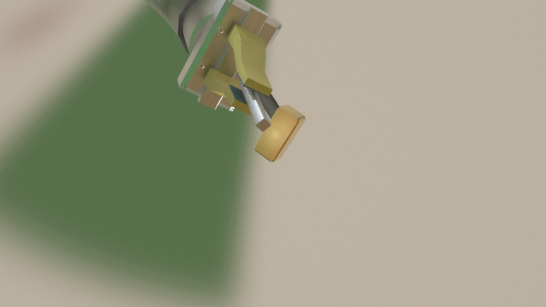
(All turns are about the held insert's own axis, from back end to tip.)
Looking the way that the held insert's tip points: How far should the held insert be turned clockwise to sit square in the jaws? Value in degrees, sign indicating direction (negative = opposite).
19
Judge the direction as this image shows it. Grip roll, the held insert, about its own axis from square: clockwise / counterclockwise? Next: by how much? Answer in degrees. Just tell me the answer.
19 degrees clockwise
